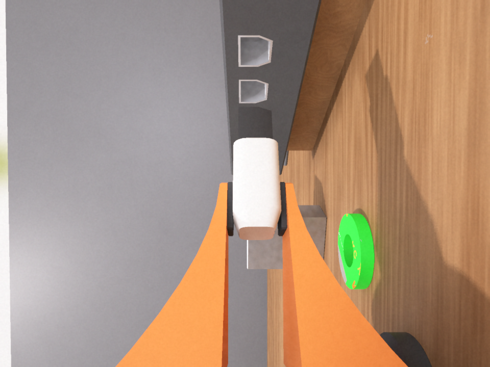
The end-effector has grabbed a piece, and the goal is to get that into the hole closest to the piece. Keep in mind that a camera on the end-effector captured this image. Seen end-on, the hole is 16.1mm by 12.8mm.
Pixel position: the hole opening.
[255, 51]
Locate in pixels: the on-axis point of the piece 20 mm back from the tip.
[255, 163]
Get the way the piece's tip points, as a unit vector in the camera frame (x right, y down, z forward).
[0.00, -0.90, 0.43]
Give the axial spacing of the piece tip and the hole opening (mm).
37
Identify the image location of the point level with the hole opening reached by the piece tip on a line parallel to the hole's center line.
[253, 49]
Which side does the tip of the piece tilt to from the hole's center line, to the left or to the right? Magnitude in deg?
0°
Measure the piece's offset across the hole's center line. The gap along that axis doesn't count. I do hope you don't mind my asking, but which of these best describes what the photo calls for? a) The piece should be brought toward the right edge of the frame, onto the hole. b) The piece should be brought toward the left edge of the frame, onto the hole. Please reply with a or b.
a
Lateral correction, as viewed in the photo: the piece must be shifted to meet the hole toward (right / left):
Right
